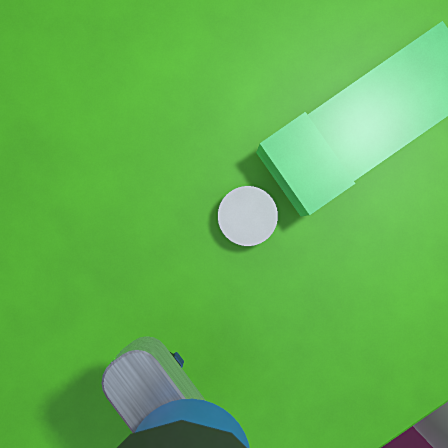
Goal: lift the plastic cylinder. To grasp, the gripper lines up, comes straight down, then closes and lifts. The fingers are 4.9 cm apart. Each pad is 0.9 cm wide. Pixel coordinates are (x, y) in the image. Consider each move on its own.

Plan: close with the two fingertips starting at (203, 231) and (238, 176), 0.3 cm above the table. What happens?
A finger hits the stepped plastic block on the way in.

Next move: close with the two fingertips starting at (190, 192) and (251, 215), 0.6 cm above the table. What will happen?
A finger hits the plastic cylinder on the way in.

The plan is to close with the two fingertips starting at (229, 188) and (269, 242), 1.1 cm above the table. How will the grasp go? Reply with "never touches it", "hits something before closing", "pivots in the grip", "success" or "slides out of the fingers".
success
